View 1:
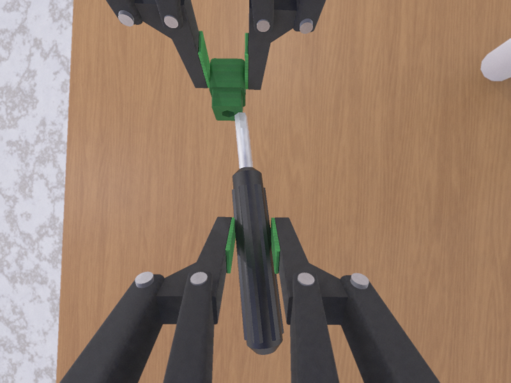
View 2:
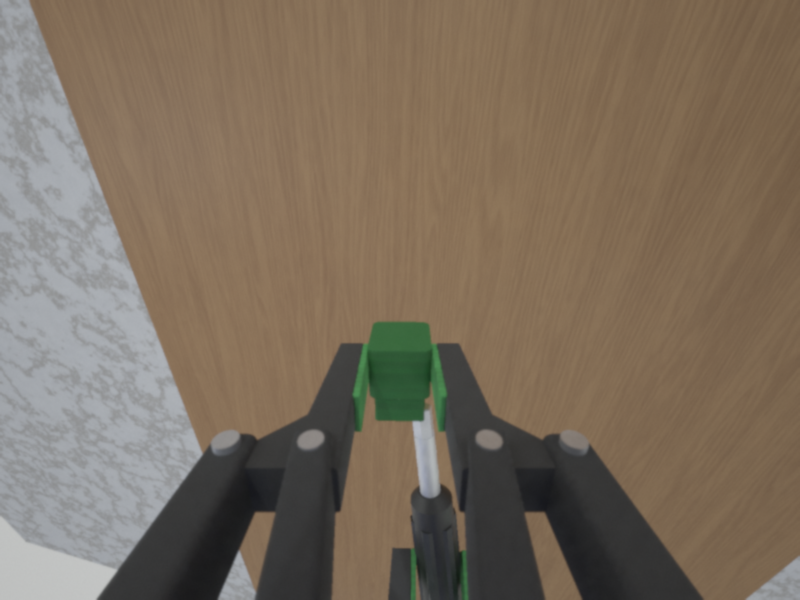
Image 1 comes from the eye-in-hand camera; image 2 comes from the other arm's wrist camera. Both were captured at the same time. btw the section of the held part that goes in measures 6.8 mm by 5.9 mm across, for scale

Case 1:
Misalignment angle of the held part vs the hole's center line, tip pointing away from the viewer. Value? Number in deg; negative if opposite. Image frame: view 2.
9
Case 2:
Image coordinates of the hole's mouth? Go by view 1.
(228, 113)
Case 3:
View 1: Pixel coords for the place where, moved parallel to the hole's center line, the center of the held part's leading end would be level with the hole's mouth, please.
(240, 114)
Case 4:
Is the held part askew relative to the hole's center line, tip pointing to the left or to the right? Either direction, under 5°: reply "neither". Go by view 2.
left
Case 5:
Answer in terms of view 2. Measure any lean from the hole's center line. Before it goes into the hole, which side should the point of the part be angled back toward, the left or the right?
It should be angled back toward the right.
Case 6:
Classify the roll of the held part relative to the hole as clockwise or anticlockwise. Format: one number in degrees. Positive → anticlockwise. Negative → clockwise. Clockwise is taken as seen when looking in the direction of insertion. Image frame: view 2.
14
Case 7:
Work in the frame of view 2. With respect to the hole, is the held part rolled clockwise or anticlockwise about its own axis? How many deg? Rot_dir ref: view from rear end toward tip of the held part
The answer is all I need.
anticlockwise, 14°
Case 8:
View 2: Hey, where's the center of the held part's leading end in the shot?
(421, 406)
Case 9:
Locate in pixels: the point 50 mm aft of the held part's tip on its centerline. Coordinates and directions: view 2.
(435, 533)
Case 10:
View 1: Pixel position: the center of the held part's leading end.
(240, 115)
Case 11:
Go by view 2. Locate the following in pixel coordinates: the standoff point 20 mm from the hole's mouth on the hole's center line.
(400, 451)
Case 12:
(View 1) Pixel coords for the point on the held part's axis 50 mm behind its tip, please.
(250, 205)
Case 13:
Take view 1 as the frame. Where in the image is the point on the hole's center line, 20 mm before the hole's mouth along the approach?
(227, 149)
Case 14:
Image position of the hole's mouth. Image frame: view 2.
(400, 404)
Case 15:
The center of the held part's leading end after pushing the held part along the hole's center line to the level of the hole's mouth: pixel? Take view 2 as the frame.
(421, 404)
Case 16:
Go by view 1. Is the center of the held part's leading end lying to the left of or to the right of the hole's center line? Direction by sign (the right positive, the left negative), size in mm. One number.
6.8
